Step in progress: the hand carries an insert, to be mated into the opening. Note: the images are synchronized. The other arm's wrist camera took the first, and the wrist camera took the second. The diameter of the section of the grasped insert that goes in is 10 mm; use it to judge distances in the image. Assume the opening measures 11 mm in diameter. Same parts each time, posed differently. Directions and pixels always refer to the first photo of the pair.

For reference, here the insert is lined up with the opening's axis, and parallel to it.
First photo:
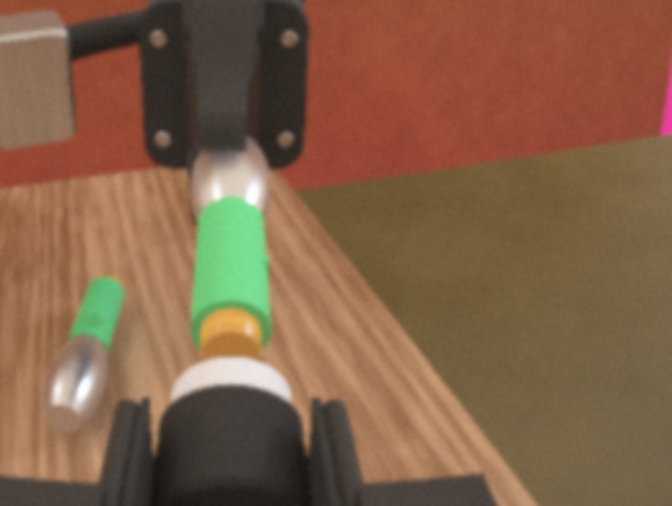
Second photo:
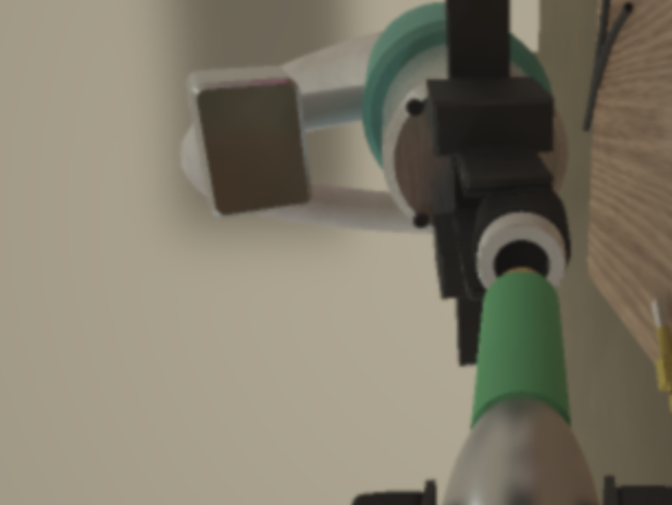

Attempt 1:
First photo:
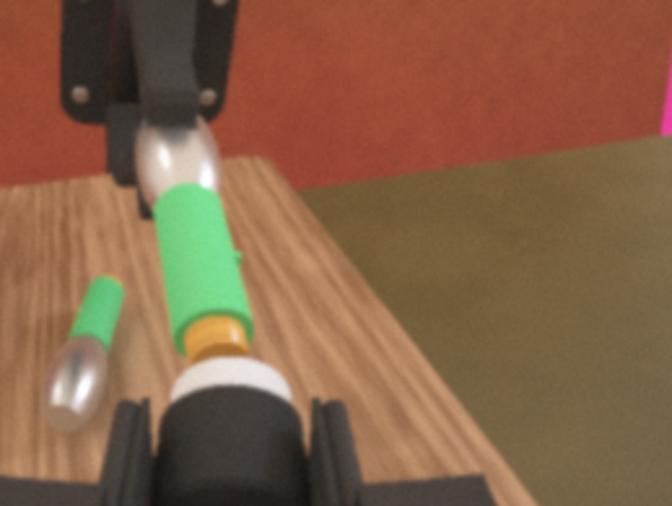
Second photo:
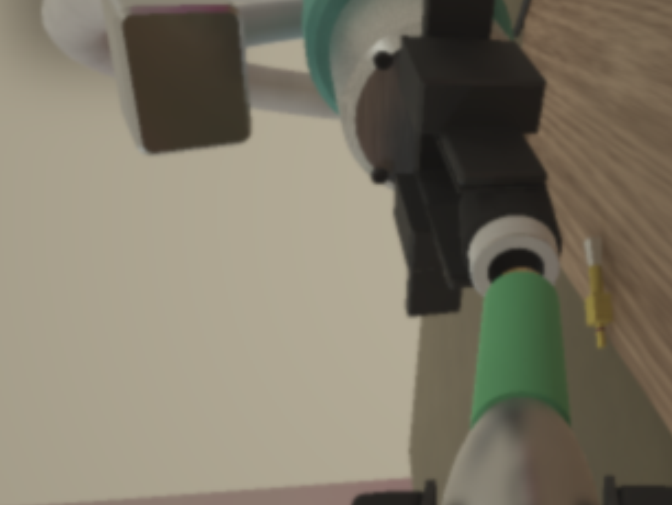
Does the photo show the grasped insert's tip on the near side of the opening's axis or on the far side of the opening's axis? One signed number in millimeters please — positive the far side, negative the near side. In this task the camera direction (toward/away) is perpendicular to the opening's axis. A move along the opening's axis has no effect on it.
-0.1
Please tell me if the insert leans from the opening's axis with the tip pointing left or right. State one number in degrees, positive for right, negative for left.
10.2
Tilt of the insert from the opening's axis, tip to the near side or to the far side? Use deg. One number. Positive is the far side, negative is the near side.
7.8
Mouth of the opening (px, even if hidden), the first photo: [230, 398]
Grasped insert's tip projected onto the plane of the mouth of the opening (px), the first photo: [218, 397]

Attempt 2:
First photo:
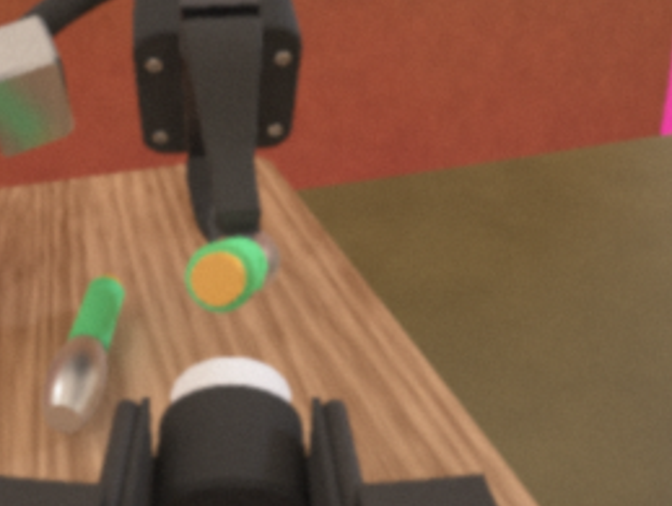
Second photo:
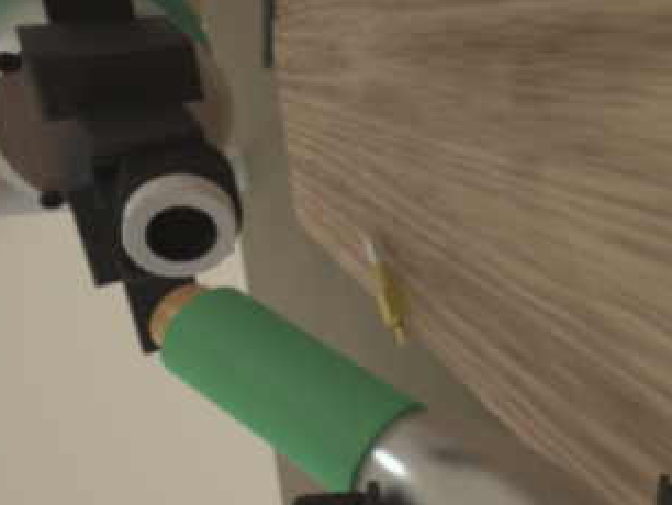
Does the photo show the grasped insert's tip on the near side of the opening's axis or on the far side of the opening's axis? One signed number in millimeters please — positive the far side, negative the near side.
-0.1
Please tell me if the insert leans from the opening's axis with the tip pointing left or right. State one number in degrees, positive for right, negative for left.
-7.2
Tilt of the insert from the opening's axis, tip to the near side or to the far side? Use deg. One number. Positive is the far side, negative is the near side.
-31.7
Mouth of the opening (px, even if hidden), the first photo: [230, 398]
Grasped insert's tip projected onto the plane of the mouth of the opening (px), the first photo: [213, 397]

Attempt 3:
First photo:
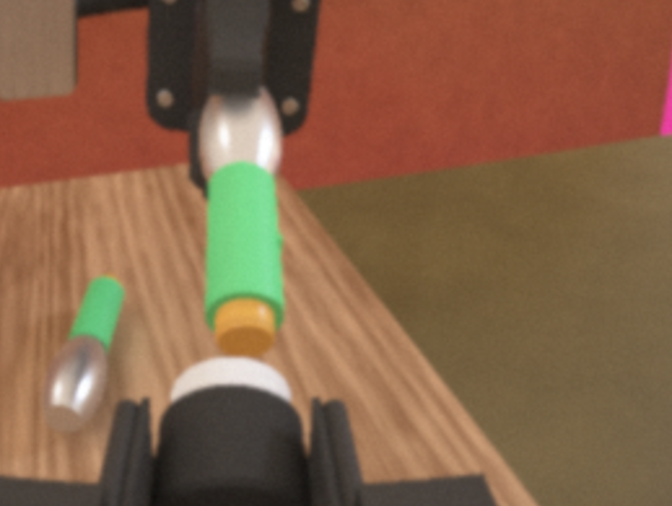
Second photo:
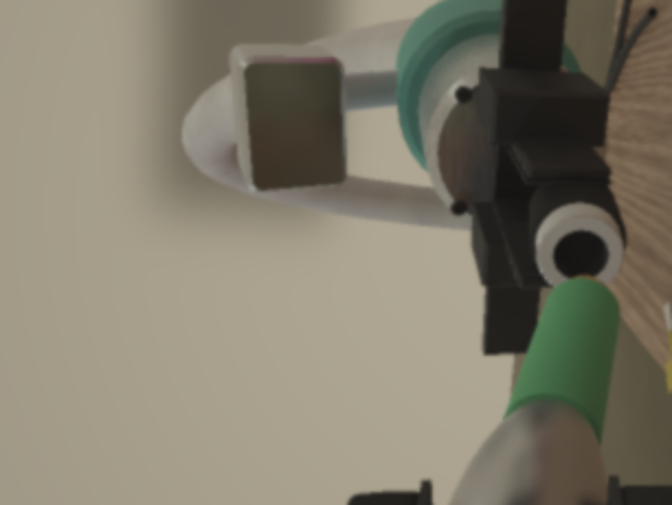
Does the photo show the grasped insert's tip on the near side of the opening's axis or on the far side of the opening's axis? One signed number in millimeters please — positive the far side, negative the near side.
0.3
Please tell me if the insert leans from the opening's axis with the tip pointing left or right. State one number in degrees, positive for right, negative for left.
0.1
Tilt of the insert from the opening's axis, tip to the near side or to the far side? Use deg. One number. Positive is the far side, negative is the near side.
11.9
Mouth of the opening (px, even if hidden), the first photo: [230, 398]
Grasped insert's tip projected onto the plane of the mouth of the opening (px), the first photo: [246, 399]

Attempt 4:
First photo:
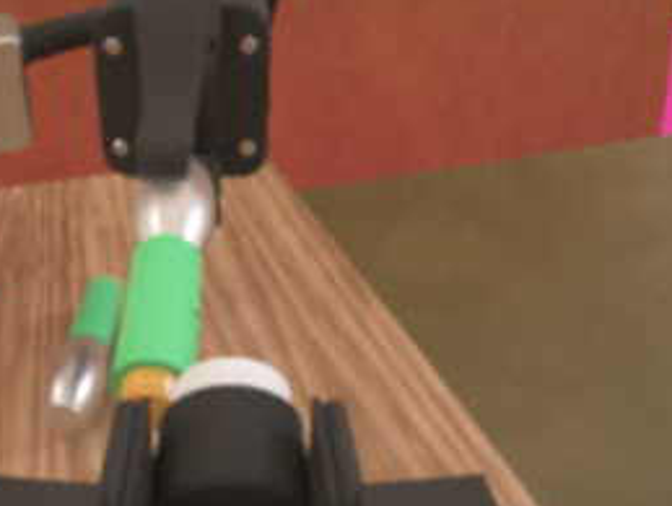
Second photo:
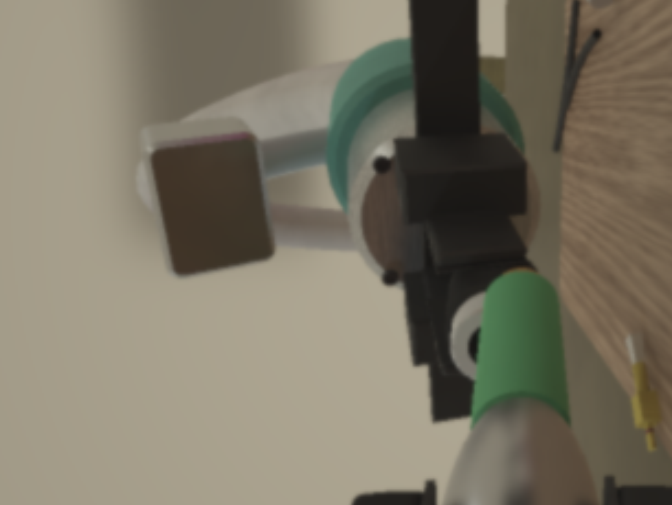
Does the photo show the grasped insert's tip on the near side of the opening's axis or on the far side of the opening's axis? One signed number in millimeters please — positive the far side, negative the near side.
5.7
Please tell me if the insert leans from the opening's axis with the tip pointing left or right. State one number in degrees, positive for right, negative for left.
0.1
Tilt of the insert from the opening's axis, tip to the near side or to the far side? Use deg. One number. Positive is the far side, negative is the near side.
2.8
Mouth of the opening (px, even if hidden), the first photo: [230, 398]
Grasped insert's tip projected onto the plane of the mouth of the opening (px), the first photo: [149, 417]
